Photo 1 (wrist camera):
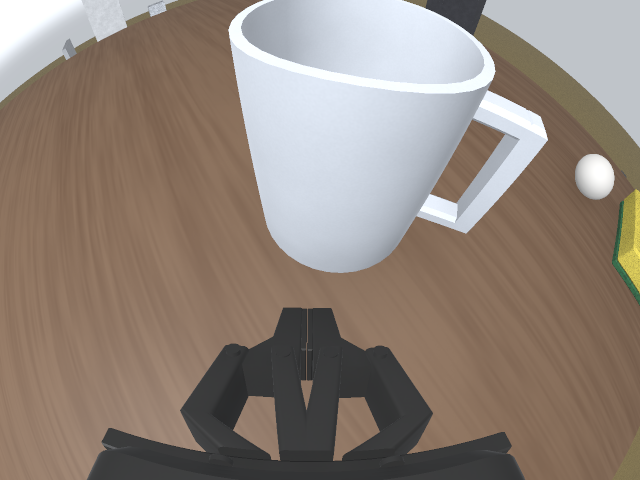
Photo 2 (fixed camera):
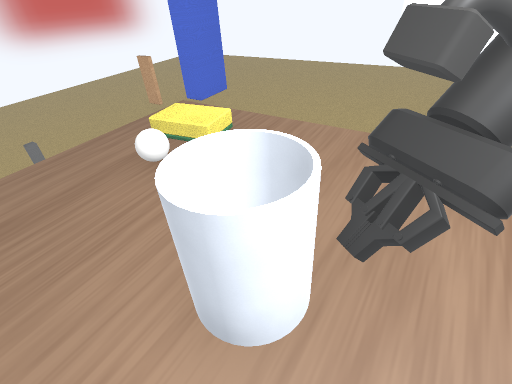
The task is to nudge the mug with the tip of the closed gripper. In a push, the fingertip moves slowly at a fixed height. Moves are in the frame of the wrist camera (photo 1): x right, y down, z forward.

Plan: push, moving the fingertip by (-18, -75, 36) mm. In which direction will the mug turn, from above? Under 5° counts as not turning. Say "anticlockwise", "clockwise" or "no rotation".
clockwise

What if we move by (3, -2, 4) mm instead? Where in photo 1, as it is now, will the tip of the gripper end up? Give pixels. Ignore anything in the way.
(313, 316)
